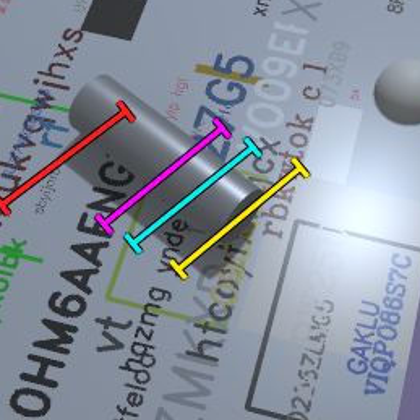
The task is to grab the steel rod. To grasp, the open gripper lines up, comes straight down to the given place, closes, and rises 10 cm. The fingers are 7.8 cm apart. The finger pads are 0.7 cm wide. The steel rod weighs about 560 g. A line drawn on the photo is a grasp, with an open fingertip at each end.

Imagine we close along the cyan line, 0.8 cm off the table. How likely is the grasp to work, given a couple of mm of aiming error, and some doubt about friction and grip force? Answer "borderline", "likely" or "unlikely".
likely
